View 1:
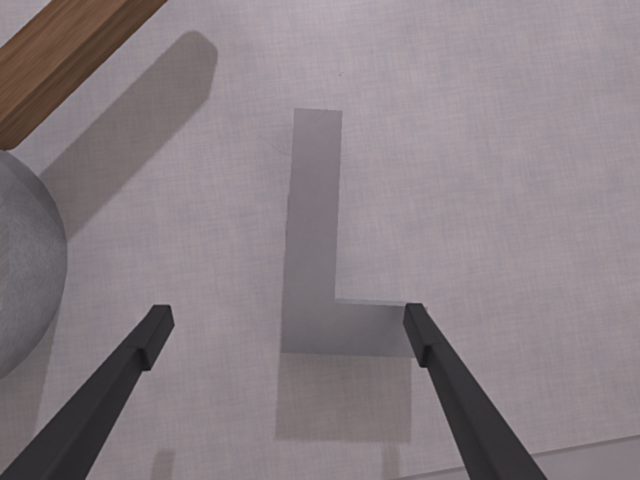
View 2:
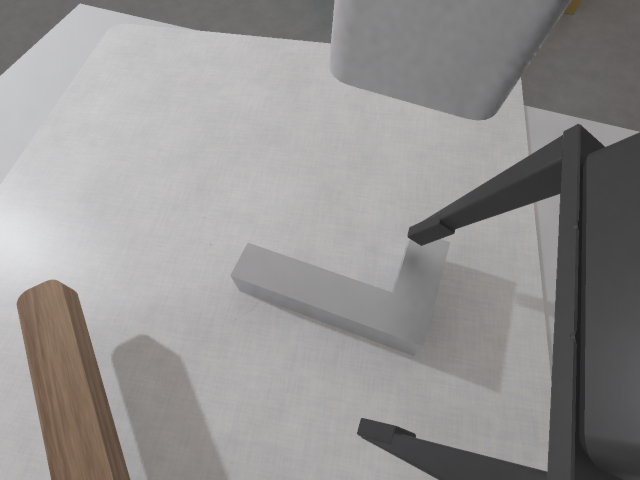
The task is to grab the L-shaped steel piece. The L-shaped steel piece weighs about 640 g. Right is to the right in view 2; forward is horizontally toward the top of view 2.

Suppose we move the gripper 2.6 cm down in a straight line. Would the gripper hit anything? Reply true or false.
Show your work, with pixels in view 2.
Path of the gripper's tip: (394, 321) to (387, 334)
Height above the table: 3.6 cm to 1.0 cm
After 1.0 cm, a finger hits the L-shaped steel piece at (417, 252).
Answer: true
